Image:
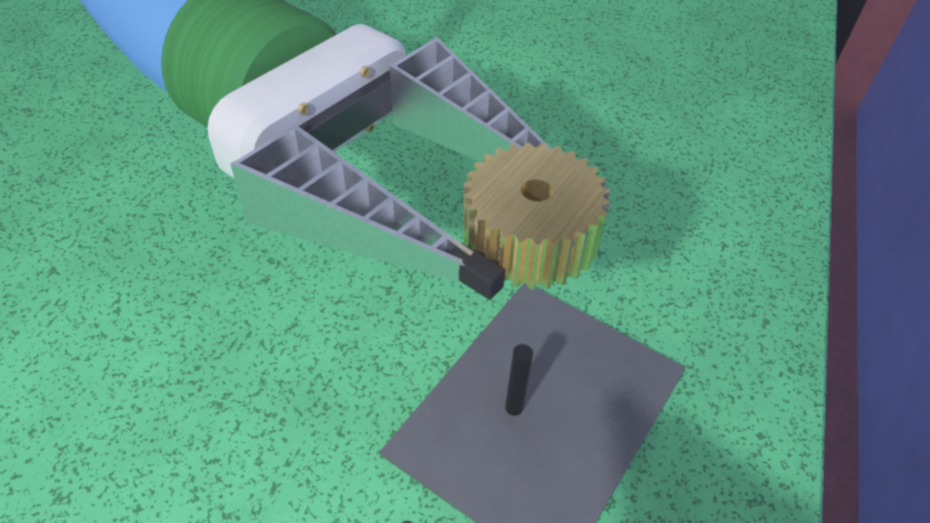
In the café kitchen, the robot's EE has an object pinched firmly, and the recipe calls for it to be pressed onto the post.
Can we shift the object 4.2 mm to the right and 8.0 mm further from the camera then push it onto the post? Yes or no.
Yes. It's already straight, so go ahead.
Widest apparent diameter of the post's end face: 21 px
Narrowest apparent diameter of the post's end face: 17 px
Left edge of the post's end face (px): (513, 350)
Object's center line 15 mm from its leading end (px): (534, 207)
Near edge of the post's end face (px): (521, 360)
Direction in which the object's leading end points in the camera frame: [-0.01, 0.65, 0.76]
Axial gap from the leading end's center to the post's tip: 85.3 mm
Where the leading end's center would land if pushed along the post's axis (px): (512, 365)
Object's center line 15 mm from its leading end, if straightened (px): (535, 206)
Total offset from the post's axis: 9.0 mm
